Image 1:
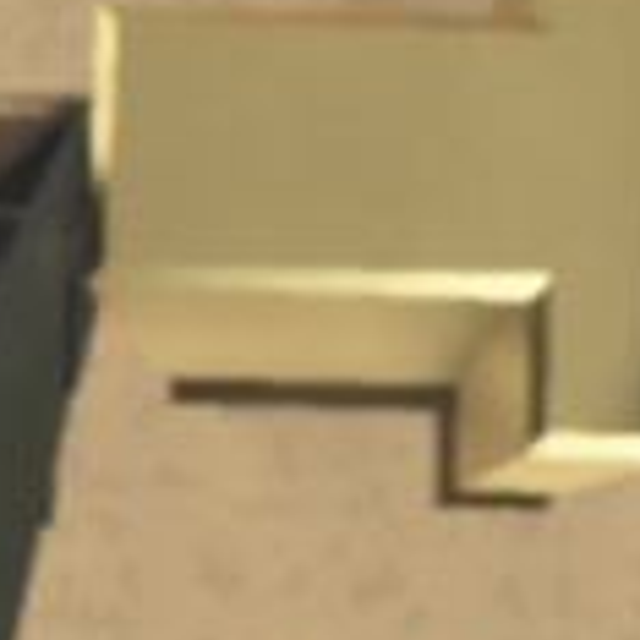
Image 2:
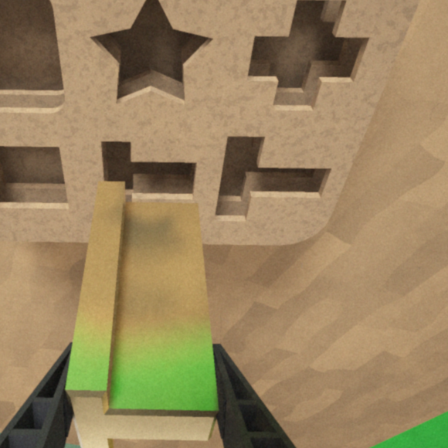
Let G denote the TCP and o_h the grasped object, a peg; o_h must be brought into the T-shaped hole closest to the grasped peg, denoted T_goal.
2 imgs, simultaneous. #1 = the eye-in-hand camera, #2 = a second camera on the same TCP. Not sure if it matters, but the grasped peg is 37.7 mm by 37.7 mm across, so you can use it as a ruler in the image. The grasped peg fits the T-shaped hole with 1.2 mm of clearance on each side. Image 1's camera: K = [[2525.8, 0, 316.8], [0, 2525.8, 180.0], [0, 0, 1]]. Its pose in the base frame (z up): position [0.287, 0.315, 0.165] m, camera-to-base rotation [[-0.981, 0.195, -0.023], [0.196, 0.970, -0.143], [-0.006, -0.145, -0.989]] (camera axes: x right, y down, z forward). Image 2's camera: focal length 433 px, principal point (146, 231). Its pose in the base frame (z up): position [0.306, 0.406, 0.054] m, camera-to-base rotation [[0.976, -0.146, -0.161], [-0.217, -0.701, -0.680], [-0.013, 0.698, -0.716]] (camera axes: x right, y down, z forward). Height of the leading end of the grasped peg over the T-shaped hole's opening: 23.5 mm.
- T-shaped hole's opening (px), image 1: (362, 312)
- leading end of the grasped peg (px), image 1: (365, 287)
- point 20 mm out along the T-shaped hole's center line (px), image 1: (365, 293)
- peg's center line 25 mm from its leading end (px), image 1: (370, 256)
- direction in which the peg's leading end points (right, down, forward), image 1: [0.00, 0.15, 0.99]
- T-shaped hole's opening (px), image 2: (149, 181)
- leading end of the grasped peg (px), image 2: (148, 217)
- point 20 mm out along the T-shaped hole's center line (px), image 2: (148, 211)
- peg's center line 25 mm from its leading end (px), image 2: (147, 264)
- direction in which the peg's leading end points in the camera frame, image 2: [0.02, -0.70, 0.71]
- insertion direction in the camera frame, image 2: [0.01, -0.70, 0.72]
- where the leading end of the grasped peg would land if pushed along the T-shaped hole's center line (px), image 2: (149, 181)
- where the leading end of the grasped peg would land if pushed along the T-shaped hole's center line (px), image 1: (362, 310)
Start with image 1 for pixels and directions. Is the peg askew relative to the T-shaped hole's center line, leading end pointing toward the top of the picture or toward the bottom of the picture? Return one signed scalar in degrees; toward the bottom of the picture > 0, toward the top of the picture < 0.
0
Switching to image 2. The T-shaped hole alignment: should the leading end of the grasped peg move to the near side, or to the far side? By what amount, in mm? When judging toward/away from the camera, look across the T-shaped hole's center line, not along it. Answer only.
0 mm
